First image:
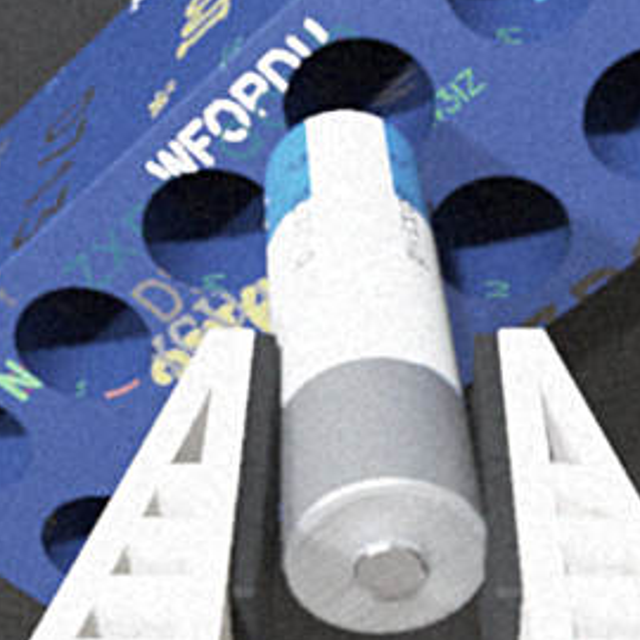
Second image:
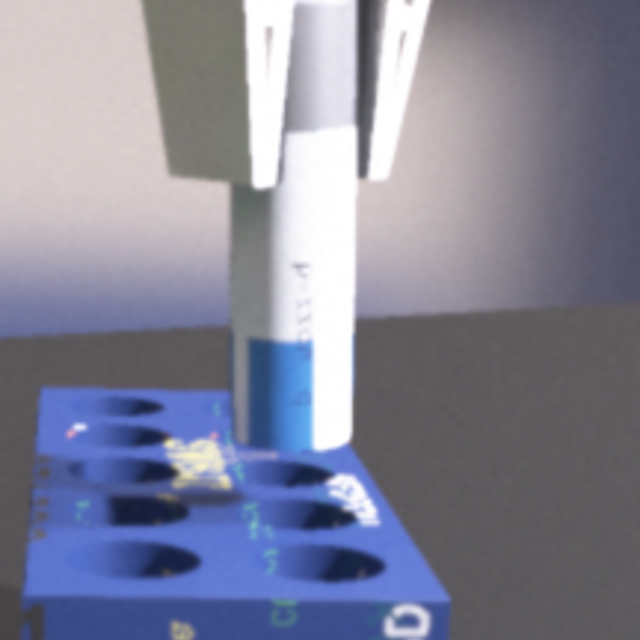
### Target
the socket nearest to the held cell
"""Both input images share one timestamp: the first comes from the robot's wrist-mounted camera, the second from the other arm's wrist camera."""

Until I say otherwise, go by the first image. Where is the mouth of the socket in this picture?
(359,107)

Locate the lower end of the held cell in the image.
(342,180)

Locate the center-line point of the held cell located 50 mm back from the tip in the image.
(375,452)

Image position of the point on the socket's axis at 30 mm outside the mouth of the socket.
(357,242)

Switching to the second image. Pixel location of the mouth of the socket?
(297,514)

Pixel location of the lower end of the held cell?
(289,436)

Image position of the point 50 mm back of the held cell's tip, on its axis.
(291,103)

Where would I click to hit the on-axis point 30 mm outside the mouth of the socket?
(307,318)

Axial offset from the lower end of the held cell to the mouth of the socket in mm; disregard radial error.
11 mm

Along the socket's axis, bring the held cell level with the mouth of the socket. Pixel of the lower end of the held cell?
(286,507)

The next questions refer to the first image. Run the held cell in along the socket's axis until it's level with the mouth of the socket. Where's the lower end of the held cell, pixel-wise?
(344,133)

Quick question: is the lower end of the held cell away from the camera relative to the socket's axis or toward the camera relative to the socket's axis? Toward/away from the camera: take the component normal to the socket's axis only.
away

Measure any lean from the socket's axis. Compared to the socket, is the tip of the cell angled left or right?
Left.

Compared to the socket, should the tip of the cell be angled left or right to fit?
Right.

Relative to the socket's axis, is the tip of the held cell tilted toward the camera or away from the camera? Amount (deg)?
away, 0.2 deg
